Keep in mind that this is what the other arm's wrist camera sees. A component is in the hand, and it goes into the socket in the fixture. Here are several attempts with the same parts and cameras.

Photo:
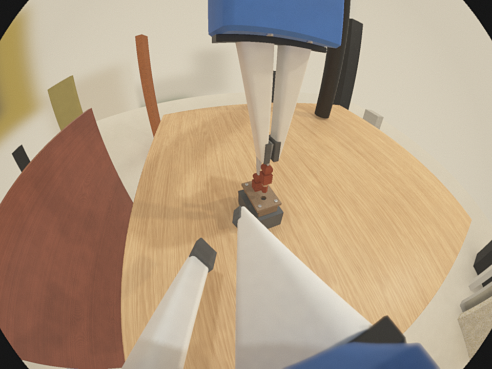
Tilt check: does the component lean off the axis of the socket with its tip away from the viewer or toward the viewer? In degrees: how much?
0.0°
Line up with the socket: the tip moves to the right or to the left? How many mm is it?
0.0 mm
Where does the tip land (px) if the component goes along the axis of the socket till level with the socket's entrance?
[263, 198]

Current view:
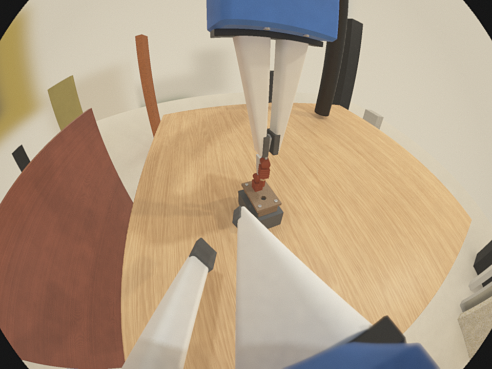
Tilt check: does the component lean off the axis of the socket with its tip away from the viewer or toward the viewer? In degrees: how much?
Away, 0.1°
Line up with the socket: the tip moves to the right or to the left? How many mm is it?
Right, 3.7 mm
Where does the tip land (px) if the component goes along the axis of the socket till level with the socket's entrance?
[260, 195]

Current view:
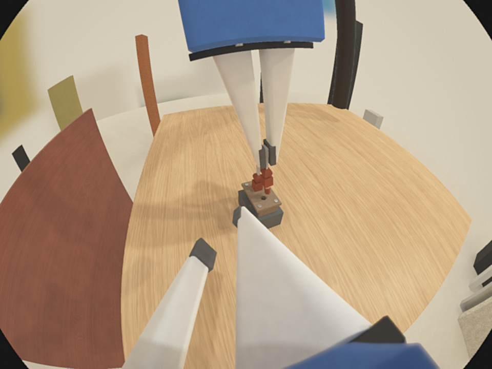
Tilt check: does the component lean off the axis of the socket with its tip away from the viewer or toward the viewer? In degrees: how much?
Away, 3.7°
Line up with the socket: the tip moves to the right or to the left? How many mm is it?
Left, 4.1 mm
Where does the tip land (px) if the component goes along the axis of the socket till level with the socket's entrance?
[266, 197]

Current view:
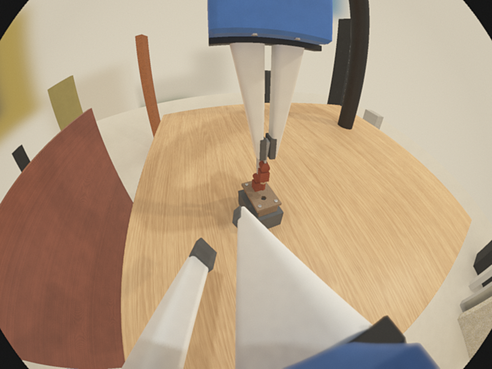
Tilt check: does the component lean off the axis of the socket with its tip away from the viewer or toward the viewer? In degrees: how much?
0.0°
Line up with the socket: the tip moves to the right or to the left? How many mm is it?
Right, 2.9 mm
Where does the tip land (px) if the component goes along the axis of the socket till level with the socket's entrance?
[261, 195]

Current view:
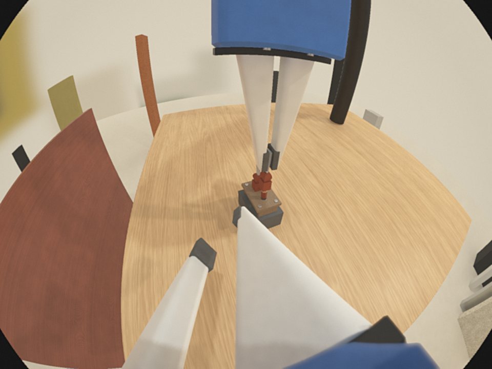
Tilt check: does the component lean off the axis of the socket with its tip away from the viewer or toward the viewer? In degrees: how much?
Away, 0.1°
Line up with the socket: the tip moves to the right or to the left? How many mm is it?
0.0 mm
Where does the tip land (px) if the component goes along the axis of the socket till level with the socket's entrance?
[263, 197]

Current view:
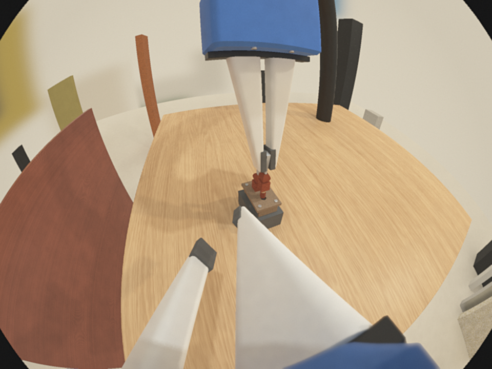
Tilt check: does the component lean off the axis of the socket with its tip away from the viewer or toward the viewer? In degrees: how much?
Away, 3.0°
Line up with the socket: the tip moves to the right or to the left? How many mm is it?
Right, 1.3 mm
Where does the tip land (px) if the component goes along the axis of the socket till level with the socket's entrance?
[262, 196]
